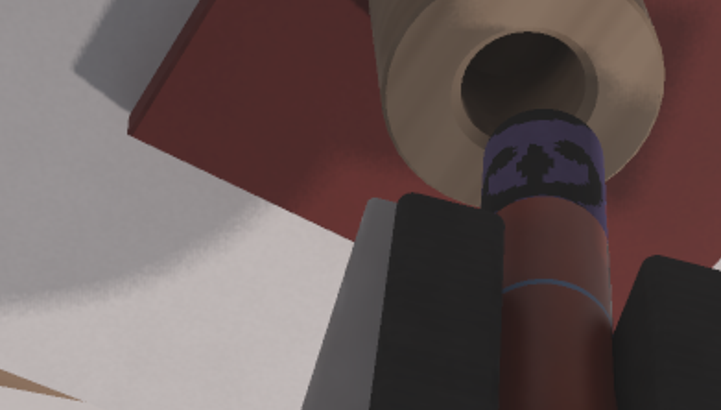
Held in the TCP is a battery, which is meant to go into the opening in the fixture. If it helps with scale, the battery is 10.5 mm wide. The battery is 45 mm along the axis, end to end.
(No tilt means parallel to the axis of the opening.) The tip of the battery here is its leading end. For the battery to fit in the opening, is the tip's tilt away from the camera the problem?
Yes
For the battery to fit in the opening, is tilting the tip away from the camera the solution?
No
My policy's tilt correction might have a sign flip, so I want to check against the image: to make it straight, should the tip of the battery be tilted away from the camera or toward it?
The tip should be tilted toward the camera.
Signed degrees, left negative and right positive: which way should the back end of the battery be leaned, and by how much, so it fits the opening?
+7.3°
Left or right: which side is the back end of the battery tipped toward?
Left
